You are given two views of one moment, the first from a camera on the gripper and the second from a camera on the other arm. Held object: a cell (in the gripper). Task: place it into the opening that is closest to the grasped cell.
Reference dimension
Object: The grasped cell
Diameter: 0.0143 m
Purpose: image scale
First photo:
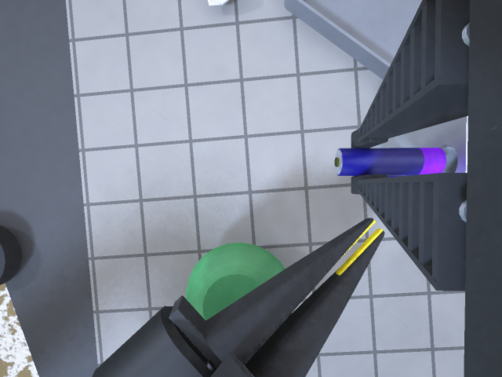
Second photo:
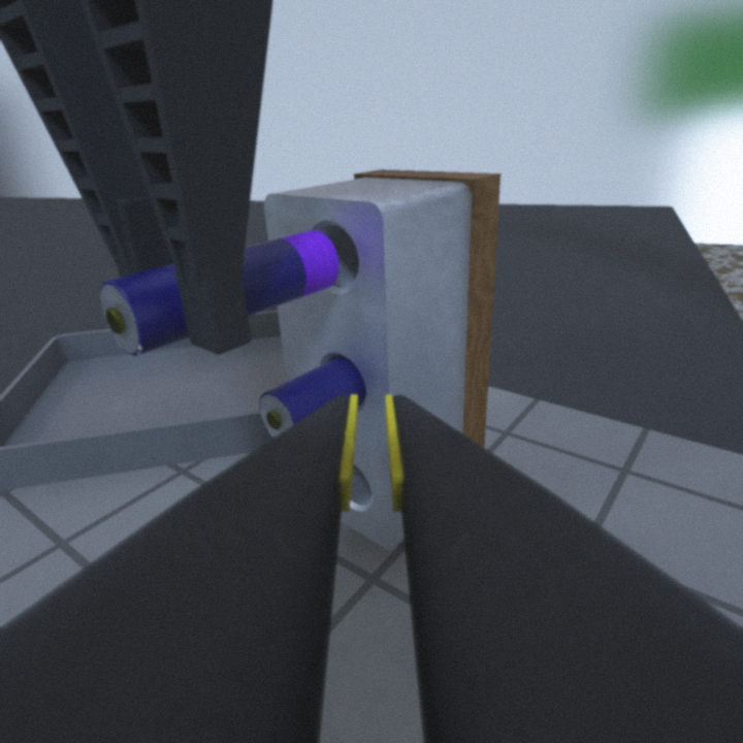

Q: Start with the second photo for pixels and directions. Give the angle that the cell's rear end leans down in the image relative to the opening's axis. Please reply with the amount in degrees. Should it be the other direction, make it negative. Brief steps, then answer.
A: Tip at [319, 259]
50 mm back along its center line: [119, 319]
If it were straight, that would be at [119, 319]
The difference has a component of 0.2 px up in the image
At about 5.7 px/mm, that's 0.2 / 5.7 = 0.0 mm
Its rear end leans asin(0.0 / 50) = 0° that way
Answer: 0
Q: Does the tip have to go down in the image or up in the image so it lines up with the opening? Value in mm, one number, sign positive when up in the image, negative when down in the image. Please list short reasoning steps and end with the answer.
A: Tip at [319, 259], opening at [332, 258]
Gap along the axis ≈ 3.9 mm
Pushed straight in, it lands at [330, 256]
Its miss has a component of 2.3 px up in the image
Scale that way ≈ 4.13 px/mm
Offset = 2.3 / 4.13 = 0.6 mm
Answer: -0.6
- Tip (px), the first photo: [437, 161]
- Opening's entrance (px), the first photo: [444, 162]
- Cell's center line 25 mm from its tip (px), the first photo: [387, 161]
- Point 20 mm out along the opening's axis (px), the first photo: [404, 162]
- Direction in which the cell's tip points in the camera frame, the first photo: [1.00, 0.00, -0.04]
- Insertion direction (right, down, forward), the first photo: [1.00, 0.00, -0.04]
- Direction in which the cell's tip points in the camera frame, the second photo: [0.66, -0.36, 0.66]
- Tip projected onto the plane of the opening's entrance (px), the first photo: [445, 161]
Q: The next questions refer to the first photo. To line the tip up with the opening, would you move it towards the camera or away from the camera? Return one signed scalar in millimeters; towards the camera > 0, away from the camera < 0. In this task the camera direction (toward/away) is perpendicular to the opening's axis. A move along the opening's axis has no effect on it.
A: -0.4
